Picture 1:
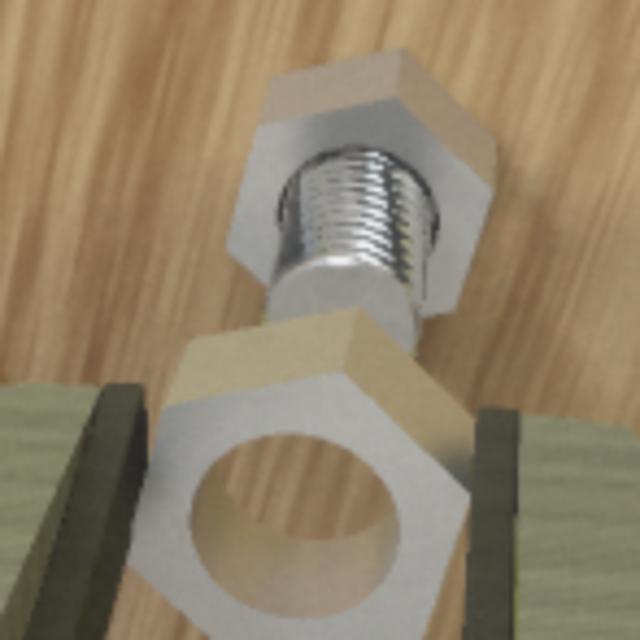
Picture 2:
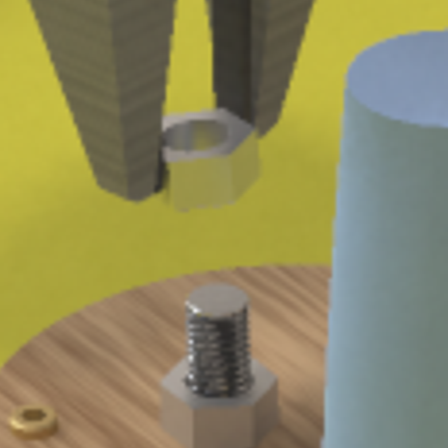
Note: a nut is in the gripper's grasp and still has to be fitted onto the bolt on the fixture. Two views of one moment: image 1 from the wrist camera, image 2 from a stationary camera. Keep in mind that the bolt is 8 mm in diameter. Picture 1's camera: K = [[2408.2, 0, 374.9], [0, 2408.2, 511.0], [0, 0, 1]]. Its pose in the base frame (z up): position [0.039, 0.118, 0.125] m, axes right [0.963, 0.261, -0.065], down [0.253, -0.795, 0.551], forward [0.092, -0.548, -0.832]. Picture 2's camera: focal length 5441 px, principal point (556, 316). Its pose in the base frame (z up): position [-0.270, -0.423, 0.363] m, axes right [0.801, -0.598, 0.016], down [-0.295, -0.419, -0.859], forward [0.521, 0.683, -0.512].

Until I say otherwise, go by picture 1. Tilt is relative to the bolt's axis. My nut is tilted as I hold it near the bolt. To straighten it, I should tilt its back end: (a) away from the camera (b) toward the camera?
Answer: a
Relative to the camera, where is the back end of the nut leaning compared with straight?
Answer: Toward the camera
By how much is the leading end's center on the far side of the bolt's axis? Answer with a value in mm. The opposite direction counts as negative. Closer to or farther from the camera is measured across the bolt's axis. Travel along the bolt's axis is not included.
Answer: -2.3
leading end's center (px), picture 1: (313, 453)
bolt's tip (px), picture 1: (340, 328)
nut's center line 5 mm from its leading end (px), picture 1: (300, 507)
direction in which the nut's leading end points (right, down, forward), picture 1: [0.09, -0.47, 0.88]
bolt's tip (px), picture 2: (217, 298)
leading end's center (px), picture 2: (201, 185)
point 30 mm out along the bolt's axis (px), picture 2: (213, 83)
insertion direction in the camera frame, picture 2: [-0.02, 0.86, 0.51]
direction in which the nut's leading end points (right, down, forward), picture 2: [0.07, 0.87, 0.48]
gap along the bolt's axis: 15.2 mm
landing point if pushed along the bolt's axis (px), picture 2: (203, 292)
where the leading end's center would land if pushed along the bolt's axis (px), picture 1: (340, 286)
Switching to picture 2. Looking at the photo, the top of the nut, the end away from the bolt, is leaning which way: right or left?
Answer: left
